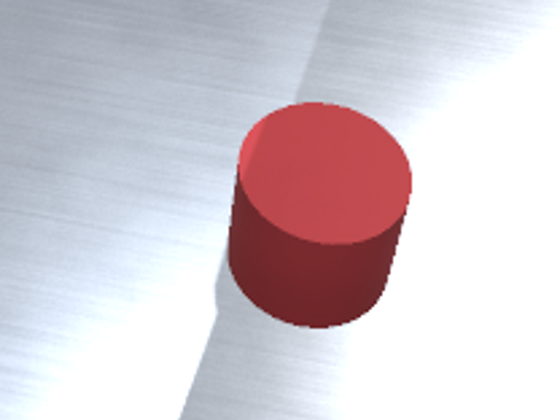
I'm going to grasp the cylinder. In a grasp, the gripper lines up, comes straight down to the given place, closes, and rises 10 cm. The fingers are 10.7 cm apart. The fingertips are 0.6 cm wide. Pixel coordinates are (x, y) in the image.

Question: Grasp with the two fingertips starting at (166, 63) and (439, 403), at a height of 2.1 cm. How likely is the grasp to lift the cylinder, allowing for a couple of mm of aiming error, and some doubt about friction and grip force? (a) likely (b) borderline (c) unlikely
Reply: a
